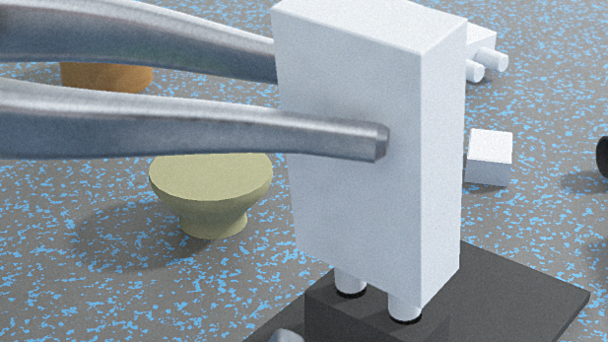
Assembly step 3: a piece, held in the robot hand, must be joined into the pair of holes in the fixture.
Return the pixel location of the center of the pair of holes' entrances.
(377, 301)
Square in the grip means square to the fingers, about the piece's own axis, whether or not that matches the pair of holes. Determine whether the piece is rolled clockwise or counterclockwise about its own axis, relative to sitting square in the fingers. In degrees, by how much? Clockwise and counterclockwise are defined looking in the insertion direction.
25° clockwise
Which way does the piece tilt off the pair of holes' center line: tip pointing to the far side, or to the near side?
Far side
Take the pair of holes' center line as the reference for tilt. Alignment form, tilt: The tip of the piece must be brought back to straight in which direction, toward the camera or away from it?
The tip must be brought back 7° toward the camera.
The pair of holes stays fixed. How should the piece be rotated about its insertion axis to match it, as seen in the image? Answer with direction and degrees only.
counterclockwise 2 degrees
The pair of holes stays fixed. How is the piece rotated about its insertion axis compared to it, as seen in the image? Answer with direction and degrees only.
clockwise 2 degrees
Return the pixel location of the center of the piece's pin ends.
(377, 296)
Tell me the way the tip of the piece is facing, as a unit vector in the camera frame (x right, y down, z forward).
[0.08, 0.79, 0.61]
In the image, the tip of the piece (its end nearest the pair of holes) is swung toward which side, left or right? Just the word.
right
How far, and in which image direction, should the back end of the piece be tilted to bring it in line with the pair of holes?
4° to the right
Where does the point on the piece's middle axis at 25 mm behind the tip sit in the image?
(374, 223)
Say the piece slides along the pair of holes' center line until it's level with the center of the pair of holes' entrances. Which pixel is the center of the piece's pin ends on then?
(377, 301)
